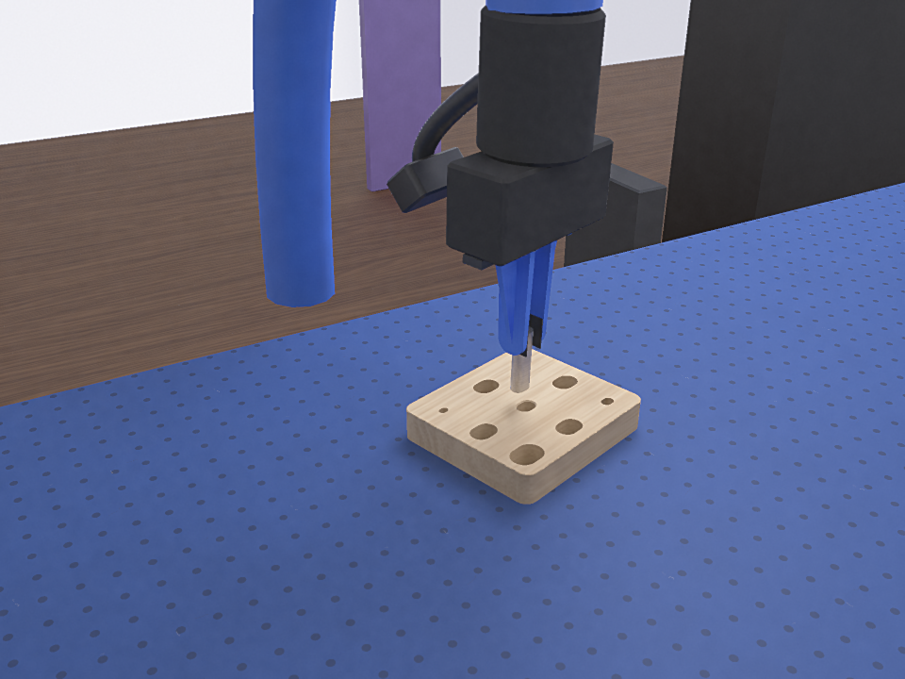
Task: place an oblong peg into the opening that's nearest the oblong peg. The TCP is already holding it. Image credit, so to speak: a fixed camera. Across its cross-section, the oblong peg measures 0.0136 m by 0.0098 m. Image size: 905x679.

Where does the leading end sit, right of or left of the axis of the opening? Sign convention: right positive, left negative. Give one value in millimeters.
-5

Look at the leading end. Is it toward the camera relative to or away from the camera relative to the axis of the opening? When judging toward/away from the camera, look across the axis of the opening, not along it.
Away

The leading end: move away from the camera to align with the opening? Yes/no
No

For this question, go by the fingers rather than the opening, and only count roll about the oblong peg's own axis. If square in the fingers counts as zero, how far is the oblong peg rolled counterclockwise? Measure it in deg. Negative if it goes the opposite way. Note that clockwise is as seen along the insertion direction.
-6

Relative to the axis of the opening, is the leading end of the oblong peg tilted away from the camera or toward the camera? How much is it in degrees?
Away, 5 deg

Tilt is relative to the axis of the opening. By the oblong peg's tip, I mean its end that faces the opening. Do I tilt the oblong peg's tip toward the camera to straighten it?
Yes.

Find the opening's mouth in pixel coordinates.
(526, 405)

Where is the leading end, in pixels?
(519, 387)

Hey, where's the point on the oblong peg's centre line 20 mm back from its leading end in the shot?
(521, 362)

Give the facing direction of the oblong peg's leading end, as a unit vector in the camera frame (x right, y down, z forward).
[-0.01, 0.84, 0.55]

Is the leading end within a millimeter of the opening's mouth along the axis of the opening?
No

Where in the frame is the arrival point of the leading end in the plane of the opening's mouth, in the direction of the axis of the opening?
(519, 402)
